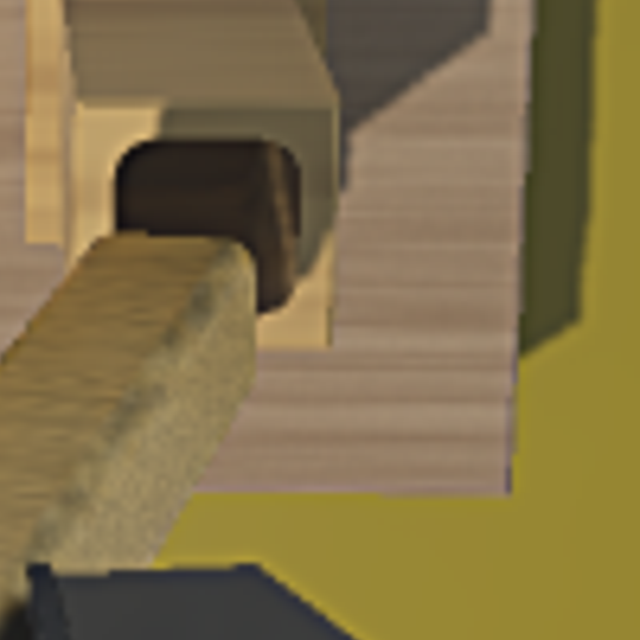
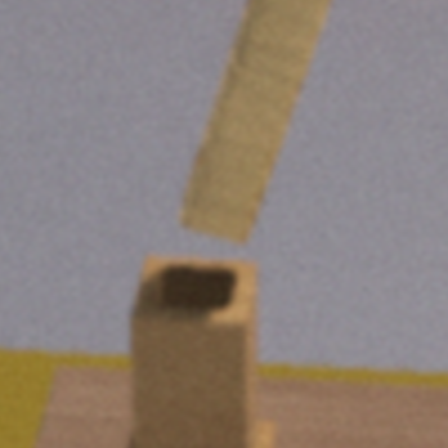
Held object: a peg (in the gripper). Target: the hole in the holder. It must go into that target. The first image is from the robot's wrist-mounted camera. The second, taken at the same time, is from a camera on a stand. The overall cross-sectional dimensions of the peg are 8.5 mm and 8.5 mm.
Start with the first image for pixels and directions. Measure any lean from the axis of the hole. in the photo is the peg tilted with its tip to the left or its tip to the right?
right
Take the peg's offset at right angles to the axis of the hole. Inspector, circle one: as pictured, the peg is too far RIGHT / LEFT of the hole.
Left
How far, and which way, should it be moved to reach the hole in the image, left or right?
2.7 mm right
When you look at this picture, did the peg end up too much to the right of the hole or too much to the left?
left
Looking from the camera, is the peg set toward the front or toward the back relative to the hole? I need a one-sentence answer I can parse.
It is set toward the back.
